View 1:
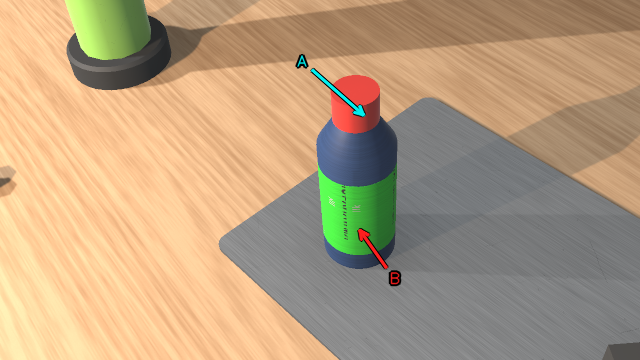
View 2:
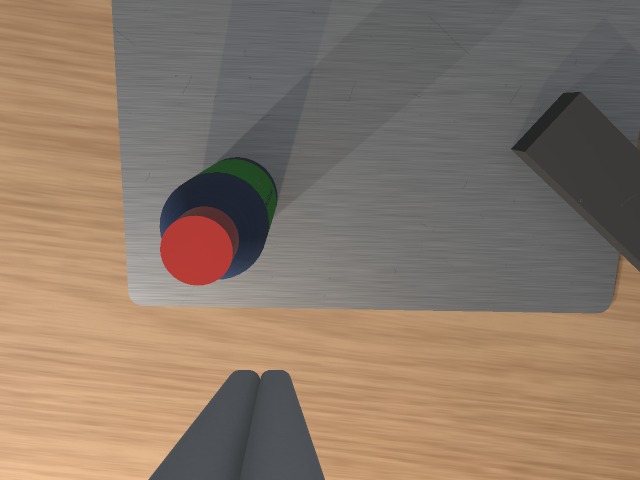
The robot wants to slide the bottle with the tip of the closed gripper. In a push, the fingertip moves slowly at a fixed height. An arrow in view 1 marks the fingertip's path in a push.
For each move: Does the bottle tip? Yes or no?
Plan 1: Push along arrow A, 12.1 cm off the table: Yes
